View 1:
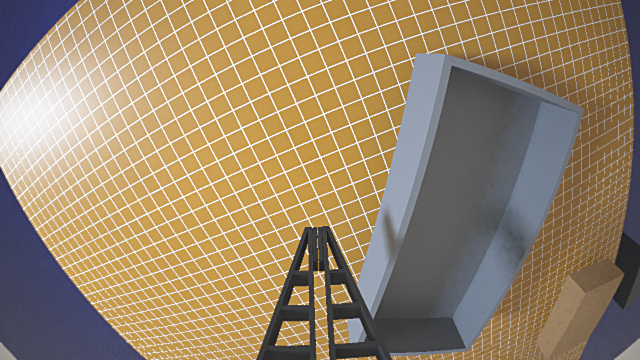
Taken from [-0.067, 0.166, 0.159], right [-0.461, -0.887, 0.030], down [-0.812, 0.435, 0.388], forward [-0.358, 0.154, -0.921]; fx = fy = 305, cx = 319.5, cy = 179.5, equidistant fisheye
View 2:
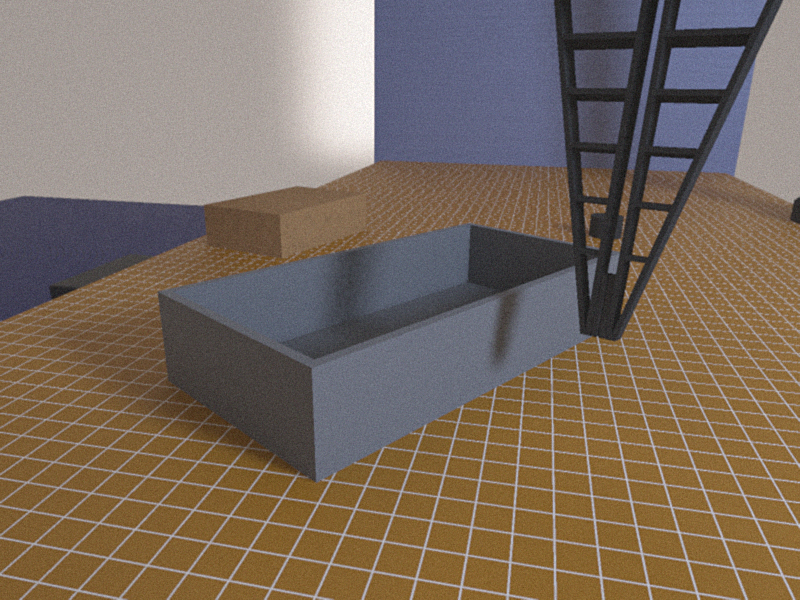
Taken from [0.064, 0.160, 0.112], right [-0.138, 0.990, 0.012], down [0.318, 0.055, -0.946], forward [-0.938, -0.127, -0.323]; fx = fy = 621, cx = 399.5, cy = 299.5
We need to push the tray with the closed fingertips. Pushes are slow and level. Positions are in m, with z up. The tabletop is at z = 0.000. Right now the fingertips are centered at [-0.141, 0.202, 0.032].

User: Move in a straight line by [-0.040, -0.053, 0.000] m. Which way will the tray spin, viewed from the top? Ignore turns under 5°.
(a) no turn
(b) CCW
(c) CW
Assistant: a

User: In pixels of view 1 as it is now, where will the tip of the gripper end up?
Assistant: [437, 244]
